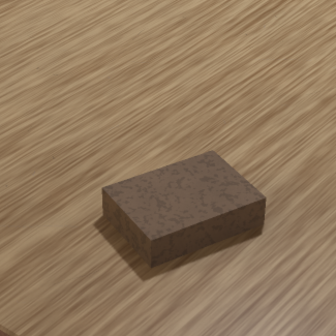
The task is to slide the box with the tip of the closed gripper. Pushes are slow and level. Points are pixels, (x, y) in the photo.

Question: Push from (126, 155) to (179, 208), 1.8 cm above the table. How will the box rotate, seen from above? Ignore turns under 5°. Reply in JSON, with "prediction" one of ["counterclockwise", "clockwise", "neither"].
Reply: {"prediction": "counterclockwise"}
